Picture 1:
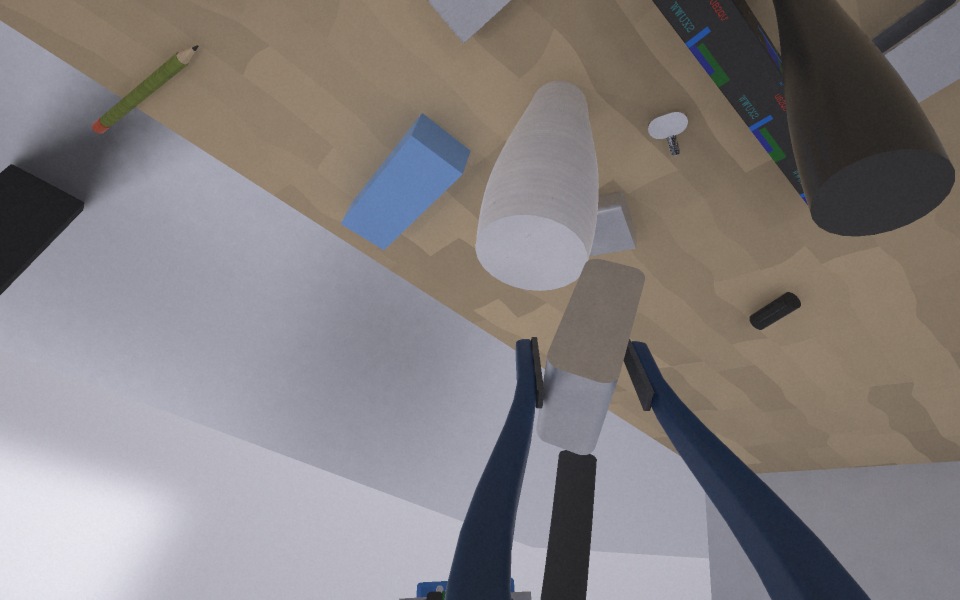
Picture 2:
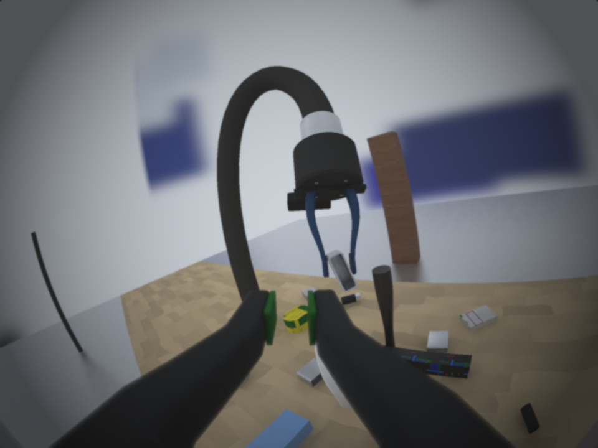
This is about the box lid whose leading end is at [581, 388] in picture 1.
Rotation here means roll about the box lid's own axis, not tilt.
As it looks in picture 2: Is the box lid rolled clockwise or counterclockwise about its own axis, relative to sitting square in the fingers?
Counterclockwise

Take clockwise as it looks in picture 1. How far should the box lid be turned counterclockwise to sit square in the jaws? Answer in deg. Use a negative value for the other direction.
21
